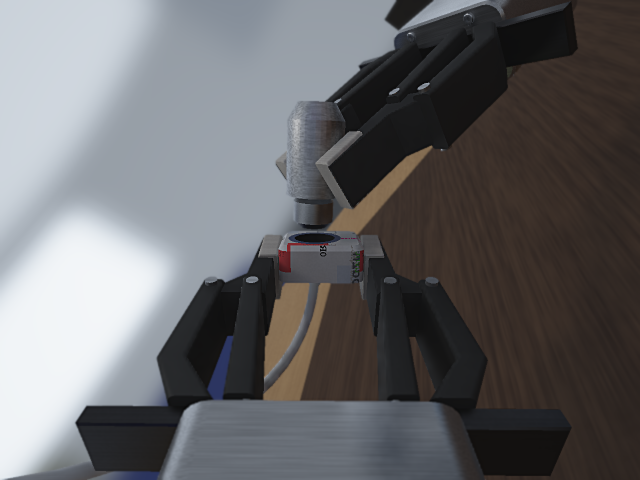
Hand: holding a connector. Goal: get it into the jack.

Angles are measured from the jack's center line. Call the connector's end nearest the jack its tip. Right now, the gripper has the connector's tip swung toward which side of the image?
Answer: Left
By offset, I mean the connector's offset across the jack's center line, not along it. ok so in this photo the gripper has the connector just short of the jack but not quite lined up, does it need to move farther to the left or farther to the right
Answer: farther to the right
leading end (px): (312, 225)
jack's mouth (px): (314, 237)
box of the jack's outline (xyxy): [294, 233, 334, 242]
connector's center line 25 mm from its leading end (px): (314, 168)
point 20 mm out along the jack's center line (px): (314, 193)
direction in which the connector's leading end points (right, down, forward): [-0.04, 0.95, 0.30]
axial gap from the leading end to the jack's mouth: 5.9 mm
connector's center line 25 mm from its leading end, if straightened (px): (312, 168)
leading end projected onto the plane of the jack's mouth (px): (312, 238)
